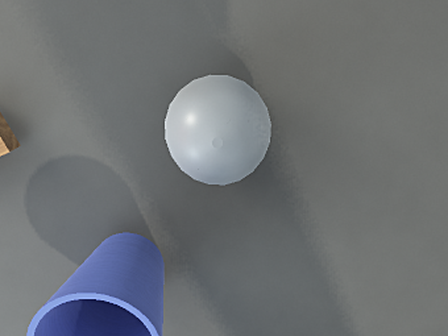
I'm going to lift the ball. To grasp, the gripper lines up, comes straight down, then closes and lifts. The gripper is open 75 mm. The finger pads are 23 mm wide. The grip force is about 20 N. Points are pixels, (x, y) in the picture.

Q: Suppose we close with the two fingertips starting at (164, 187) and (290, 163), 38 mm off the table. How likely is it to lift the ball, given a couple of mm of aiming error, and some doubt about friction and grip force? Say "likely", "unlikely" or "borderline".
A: borderline
